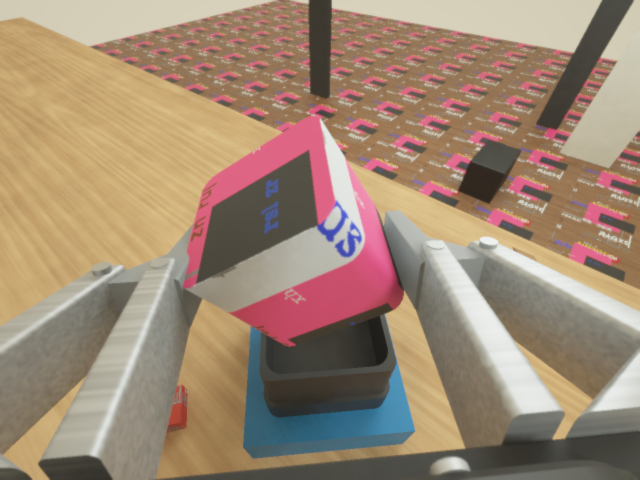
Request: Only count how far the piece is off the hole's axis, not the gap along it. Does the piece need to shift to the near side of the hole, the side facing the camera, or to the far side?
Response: near

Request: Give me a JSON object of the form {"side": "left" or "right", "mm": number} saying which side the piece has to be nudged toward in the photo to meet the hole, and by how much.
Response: {"side": "left", "mm": 2.7}

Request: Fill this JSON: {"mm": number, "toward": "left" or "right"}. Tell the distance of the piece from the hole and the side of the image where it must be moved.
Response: {"mm": 2.7, "toward": "left"}

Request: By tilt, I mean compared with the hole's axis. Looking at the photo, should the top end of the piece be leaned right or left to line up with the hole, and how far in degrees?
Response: Right, 31°

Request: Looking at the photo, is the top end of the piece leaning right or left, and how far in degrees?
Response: Left, 31°

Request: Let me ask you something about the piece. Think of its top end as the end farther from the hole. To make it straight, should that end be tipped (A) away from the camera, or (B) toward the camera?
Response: A
